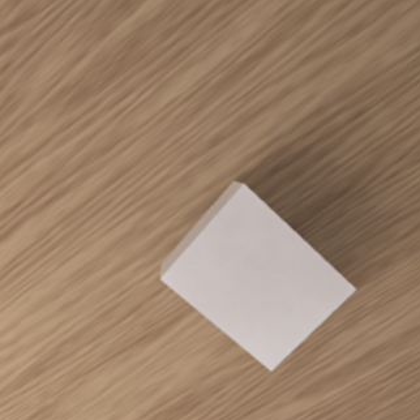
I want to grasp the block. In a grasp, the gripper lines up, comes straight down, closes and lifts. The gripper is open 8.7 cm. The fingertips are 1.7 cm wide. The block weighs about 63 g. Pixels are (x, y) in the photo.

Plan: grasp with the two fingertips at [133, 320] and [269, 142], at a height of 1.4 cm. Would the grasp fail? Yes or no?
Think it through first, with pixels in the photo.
Way in: clear.
The fingers overlap it by 1.2 cm from their tips.
Width at the pads: 4.5 cm
Once gripped, the pads press on it head-on.
Weight: about 63 g
Center of mass: [252, 275], 2.7 cm horizontally from the middle of where it's gripped
The pads can hold that.
Answer: No
